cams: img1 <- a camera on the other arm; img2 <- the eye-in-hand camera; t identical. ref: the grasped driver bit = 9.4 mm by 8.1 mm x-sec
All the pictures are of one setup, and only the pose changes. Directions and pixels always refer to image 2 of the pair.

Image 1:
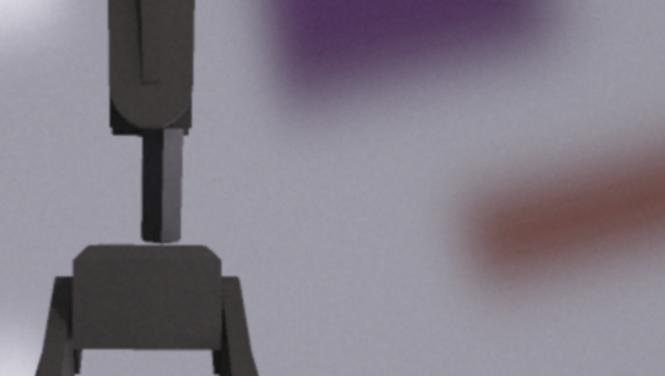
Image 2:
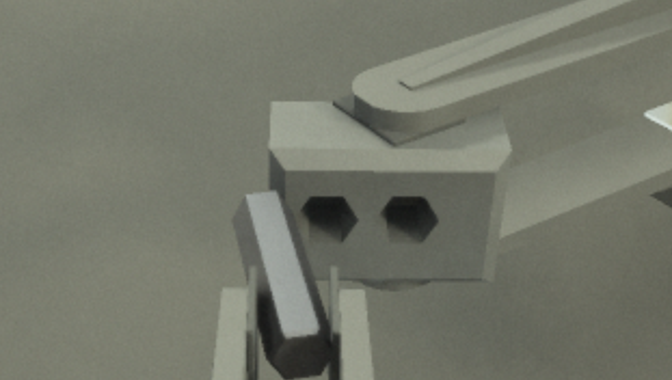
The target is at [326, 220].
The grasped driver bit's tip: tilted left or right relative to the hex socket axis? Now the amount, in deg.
left, 10.1°
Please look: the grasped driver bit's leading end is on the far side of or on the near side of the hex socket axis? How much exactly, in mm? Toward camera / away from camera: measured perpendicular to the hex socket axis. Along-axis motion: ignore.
near side, 1.7 mm
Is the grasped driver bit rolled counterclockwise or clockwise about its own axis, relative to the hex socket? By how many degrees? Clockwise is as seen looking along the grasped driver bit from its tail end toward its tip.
counterclockwise, 2.5°
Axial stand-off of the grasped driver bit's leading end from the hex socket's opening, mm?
0.9 mm

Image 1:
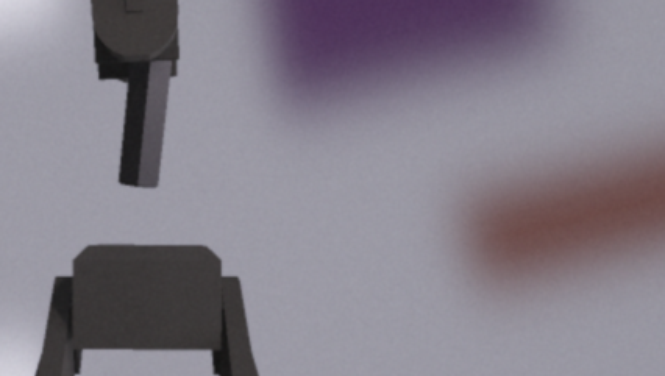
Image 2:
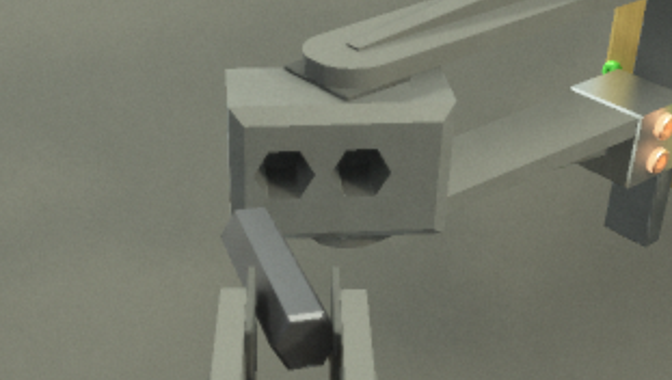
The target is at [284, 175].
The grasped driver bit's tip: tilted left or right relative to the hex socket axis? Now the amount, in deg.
left, 10.1°
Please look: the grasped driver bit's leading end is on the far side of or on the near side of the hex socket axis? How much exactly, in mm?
far side, 2.4 mm
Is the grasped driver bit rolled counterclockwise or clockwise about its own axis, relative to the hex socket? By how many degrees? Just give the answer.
counterclockwise, 0.1°
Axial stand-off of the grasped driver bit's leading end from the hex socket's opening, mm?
12.1 mm

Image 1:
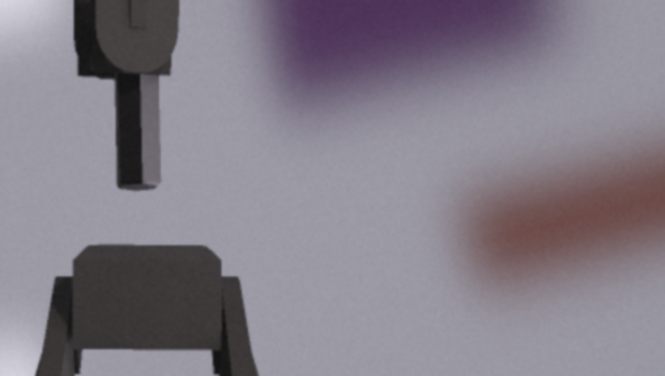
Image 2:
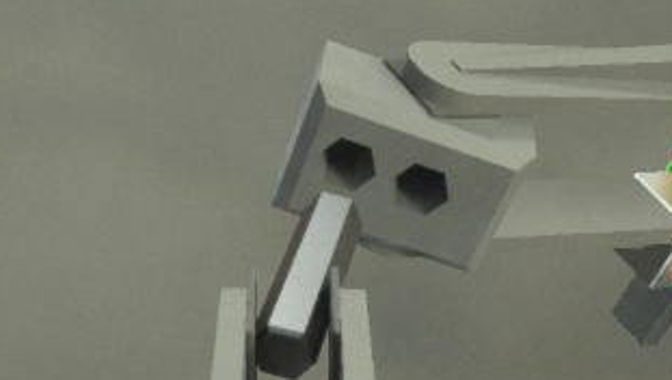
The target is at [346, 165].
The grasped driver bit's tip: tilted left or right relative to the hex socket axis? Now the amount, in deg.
right, 6.8°
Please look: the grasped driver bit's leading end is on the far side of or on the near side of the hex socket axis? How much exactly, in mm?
far side, 2.6 mm
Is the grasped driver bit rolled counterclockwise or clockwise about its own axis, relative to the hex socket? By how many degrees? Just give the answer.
counterclockwise, 10.1°
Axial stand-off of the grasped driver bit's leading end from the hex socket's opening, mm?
11.3 mm

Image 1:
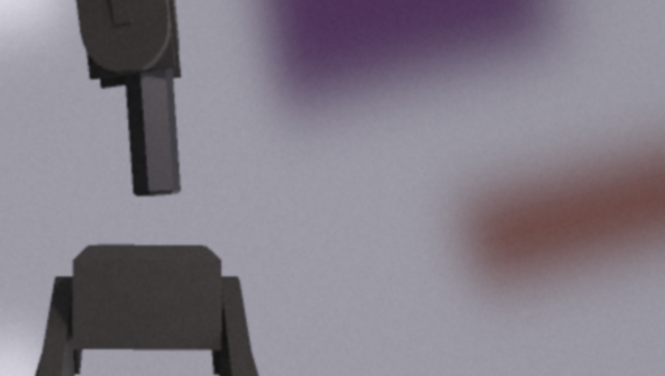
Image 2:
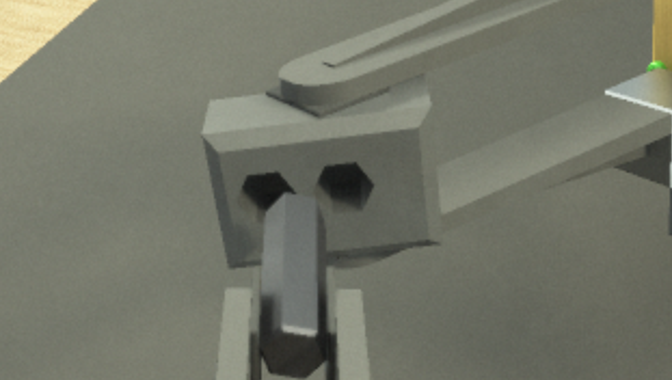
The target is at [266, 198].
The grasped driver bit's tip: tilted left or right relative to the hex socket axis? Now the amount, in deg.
left, 0.9°
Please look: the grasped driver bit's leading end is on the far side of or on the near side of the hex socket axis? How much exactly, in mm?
near side, 1.9 mm
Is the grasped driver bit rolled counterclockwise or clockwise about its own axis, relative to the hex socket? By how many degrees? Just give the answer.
clockwise, 19.6°
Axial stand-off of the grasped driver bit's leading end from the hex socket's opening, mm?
9.5 mm

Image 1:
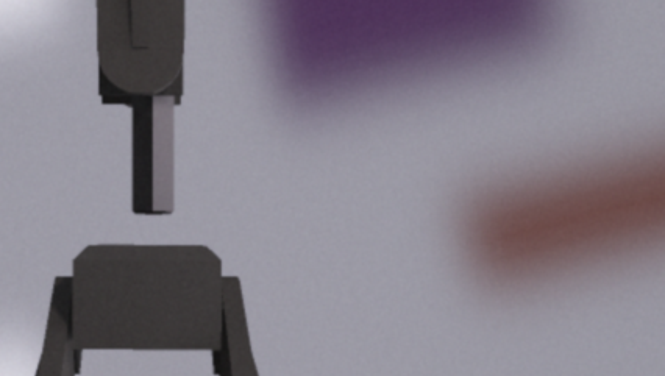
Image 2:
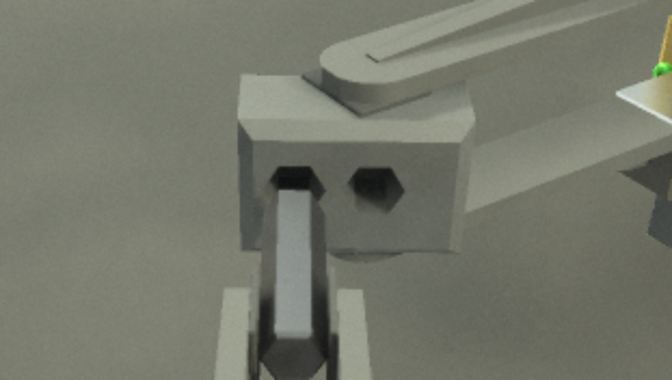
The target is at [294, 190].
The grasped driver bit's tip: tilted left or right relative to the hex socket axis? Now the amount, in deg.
0.0°
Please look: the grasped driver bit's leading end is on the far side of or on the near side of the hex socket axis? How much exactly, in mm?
0.0 mm
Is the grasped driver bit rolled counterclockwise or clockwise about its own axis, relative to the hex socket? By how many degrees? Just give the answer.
0.0°
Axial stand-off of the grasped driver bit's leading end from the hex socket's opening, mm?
6.0 mm

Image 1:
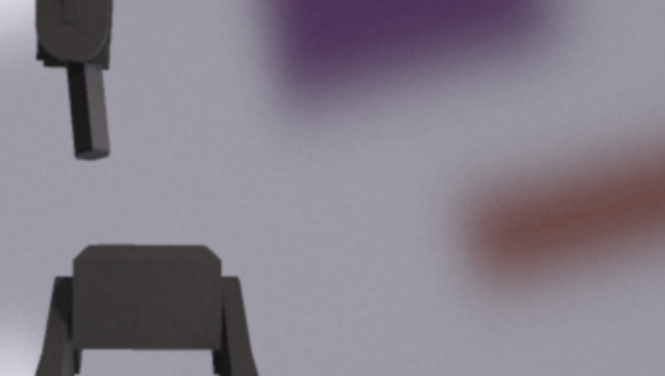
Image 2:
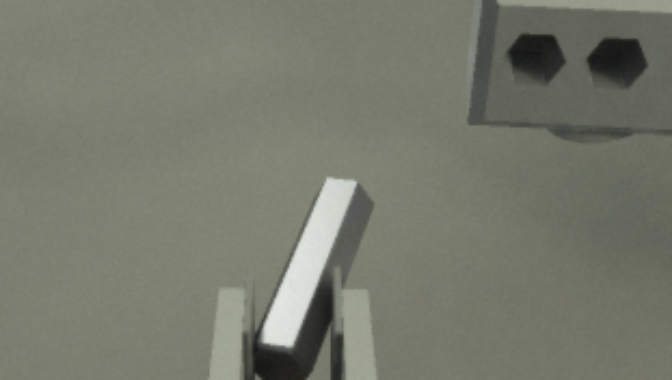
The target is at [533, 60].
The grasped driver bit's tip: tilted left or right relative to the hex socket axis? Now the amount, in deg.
right, 11.8°
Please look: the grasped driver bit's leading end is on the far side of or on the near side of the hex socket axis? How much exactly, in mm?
far side, 10.9 mm
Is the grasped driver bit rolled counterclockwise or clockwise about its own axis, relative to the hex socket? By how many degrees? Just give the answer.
counterclockwise, 5.2°
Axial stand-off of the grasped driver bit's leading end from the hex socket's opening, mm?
20.2 mm
